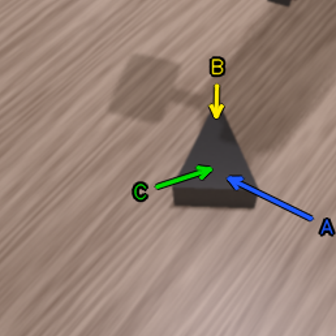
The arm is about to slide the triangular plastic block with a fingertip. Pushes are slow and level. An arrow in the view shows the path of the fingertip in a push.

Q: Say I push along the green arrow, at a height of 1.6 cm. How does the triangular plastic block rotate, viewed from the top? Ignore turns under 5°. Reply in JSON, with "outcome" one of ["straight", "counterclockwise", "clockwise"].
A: {"outcome": "counterclockwise"}
